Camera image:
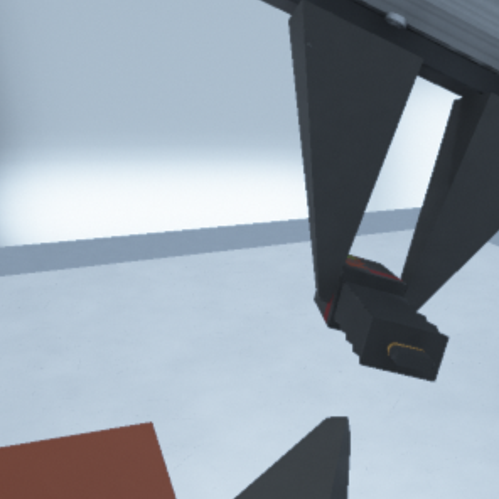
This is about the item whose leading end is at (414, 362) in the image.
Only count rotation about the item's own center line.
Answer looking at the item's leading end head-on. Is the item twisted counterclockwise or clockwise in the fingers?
counterclockwise
